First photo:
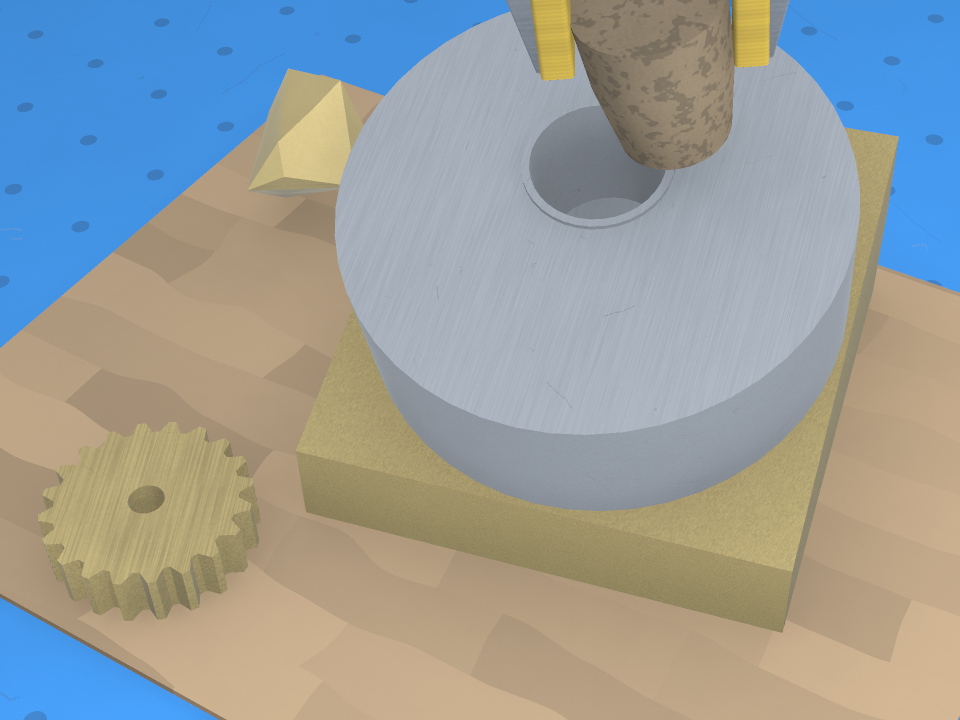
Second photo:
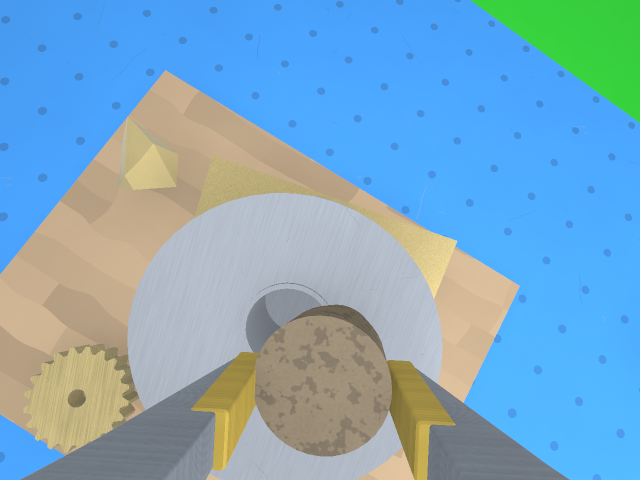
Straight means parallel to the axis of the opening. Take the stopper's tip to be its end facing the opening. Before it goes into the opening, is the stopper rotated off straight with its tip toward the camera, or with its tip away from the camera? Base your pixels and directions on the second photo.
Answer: It's rotated with its tip away from the camera.
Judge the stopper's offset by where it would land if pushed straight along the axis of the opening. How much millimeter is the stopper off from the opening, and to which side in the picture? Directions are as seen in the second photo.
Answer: 18.6 mm to the right
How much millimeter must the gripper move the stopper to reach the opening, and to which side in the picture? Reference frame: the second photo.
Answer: 18.6 mm to the left
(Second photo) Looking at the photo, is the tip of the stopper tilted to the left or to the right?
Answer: To the right.
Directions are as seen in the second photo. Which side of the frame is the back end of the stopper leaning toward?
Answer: Left
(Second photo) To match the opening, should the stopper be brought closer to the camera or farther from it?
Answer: Farther
